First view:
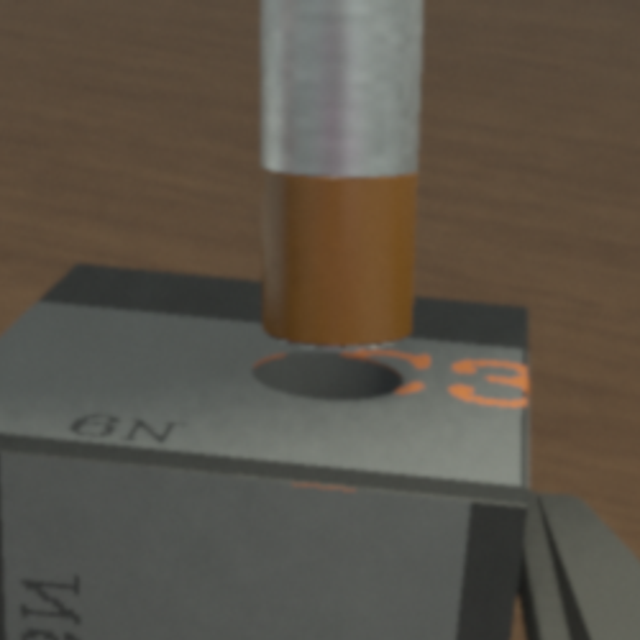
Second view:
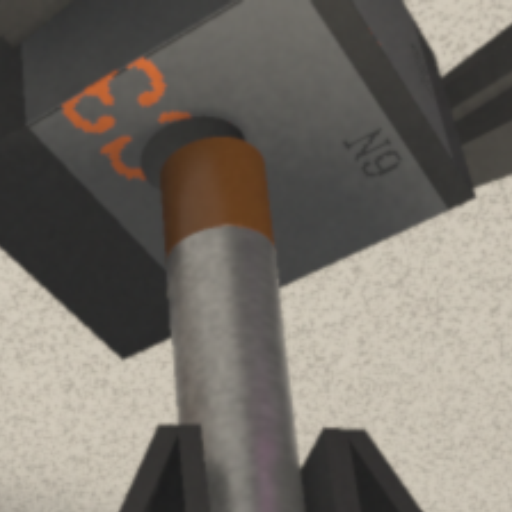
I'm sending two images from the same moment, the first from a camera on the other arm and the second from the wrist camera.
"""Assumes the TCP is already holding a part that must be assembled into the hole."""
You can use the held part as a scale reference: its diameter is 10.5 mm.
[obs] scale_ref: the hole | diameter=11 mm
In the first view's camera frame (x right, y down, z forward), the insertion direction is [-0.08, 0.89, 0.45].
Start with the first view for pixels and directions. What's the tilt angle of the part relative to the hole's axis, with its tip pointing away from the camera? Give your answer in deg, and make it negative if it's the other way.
-4.5

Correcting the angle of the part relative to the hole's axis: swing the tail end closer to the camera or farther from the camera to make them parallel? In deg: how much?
closer, 4.5°

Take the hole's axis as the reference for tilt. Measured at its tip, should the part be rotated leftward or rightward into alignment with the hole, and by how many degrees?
Leftward, 2.8°

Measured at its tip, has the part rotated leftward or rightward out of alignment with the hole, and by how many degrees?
Rightward, 2.8°

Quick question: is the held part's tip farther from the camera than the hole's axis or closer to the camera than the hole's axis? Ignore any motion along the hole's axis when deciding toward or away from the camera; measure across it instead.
closer

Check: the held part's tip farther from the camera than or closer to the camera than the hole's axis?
closer
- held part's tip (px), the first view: (337, 334)
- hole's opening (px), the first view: (328, 375)
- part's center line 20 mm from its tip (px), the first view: (341, 30)
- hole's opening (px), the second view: (193, 157)
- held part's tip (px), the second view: (211, 169)
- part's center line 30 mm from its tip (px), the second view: (235, 424)
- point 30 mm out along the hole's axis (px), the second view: (227, 387)
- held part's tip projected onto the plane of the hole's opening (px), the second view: (207, 144)
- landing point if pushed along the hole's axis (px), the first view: (333, 384)
